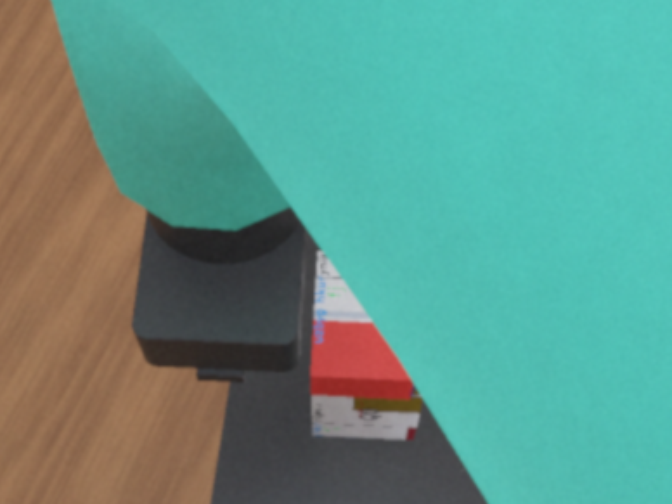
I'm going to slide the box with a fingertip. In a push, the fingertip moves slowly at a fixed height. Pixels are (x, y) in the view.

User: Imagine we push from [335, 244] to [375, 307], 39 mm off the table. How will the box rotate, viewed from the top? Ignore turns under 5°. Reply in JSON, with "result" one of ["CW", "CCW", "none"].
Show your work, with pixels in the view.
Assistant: In the view, it goes mostly down.
The center of mass is at [368, 349].
The push's line passes right of the center of mass.
Pushing down, right of the center of mass, turns it clockwise.
Answer: {"result": "CW"}
